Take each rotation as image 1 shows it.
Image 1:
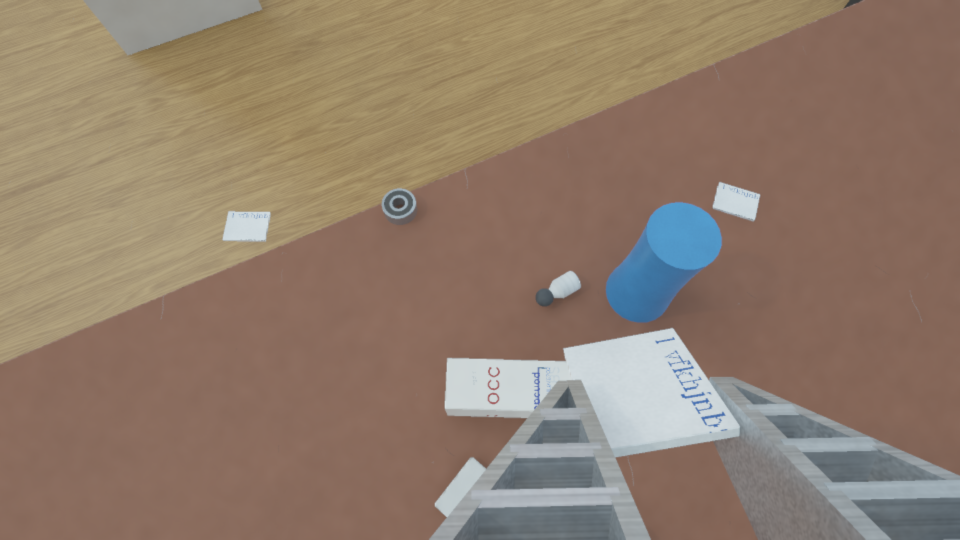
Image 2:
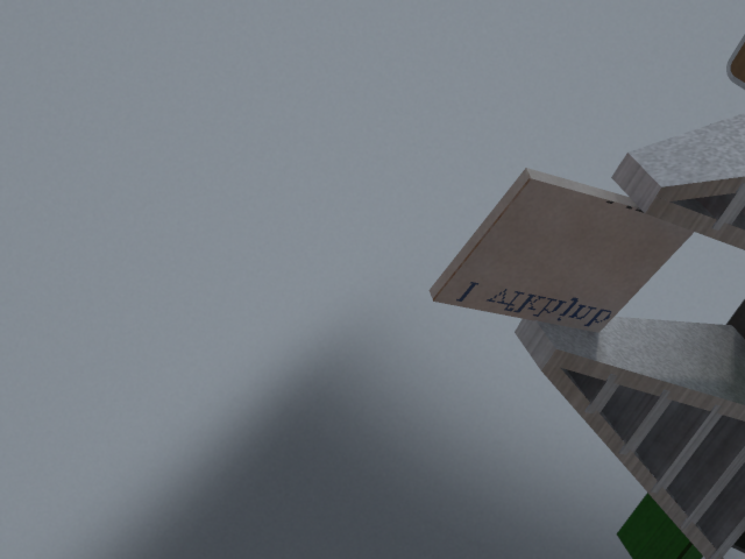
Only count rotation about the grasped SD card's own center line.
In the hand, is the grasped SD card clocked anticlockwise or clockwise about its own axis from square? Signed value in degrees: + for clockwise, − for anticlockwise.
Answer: -11

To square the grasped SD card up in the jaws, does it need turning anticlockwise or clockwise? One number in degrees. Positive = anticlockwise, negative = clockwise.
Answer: -11
